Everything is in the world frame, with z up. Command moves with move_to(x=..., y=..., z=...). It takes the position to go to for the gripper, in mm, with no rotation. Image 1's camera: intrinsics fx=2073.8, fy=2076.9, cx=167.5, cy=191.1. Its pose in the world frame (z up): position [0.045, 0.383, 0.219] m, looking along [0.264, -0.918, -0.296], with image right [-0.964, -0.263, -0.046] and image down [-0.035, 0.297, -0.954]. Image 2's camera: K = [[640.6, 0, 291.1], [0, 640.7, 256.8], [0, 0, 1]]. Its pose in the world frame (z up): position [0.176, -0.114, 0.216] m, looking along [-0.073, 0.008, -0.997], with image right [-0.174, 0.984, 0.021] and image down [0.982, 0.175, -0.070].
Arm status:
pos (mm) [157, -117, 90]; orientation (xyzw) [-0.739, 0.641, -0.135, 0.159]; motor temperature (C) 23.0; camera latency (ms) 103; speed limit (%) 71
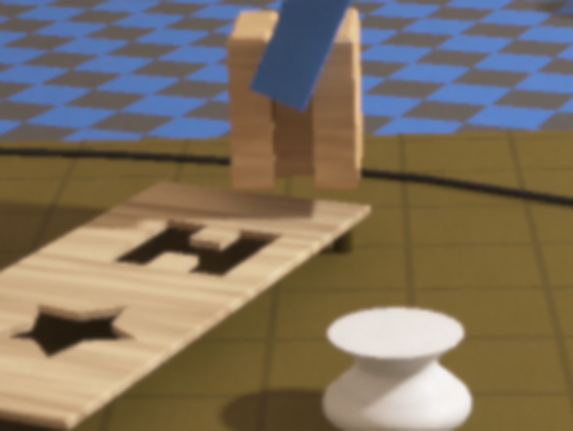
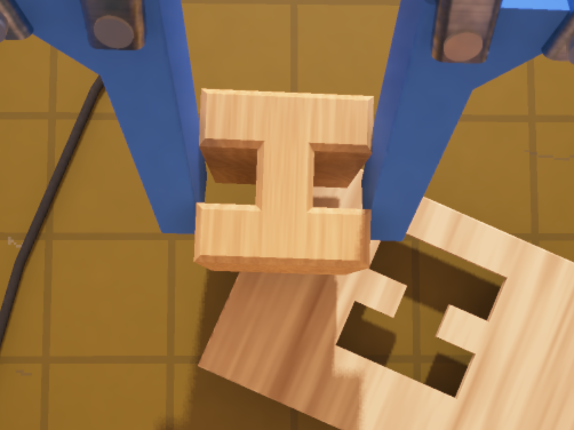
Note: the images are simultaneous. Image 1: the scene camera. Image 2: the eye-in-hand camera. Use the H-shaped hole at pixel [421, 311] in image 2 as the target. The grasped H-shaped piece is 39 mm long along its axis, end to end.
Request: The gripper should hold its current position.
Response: move_to(x=157, y=-117, z=90)
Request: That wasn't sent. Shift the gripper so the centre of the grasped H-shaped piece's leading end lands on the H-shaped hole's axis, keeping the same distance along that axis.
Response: move_to(x=175, y=-78, z=90)
